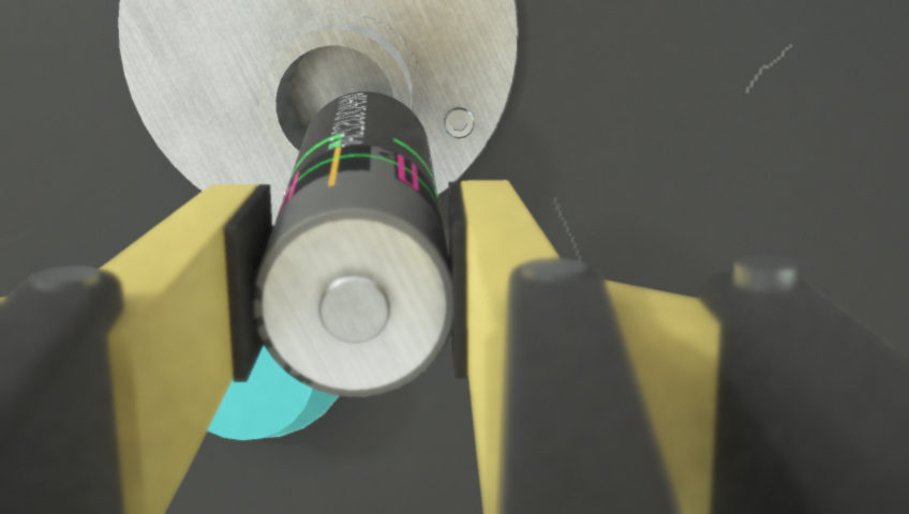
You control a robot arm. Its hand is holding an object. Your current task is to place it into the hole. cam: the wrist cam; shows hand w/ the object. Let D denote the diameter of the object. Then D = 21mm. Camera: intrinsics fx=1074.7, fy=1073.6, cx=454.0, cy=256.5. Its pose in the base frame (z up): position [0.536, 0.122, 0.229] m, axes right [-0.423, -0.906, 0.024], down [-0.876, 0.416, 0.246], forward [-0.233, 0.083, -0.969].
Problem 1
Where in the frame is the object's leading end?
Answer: [366, 154]

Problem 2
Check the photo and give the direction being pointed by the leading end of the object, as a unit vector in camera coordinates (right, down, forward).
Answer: [-0.06, -0.32, 0.95]

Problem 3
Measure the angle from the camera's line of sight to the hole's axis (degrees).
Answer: 8

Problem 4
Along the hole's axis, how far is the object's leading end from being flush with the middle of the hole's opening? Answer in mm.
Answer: Hard to tell from nearly end-on: probably 16 to 37 mm. A look from the side would help.

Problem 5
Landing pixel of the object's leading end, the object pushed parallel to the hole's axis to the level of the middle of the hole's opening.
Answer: [372, 136]

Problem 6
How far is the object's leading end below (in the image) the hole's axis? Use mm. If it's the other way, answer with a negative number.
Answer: 6

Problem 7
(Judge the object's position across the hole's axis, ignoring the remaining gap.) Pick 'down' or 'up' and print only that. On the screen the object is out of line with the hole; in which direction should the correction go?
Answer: up

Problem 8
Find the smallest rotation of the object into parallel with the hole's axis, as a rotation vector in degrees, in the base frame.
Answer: [0, 5, 0]

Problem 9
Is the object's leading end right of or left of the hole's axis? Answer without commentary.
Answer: Right

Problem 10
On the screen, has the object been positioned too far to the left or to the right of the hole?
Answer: It has been positioned too far to the right.

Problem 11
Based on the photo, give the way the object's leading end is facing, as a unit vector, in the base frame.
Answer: [0.08, 0.00, -1.00]

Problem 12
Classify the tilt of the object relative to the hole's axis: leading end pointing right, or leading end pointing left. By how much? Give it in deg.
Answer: 2° left

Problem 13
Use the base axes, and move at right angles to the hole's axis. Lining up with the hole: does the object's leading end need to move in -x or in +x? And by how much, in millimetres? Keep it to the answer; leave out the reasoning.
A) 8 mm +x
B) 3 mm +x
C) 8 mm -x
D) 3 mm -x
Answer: A

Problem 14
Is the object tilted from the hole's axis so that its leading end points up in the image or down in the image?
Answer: Up

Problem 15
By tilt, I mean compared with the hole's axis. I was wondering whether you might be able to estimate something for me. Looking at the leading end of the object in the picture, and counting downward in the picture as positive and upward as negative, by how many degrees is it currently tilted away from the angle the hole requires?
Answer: -4°
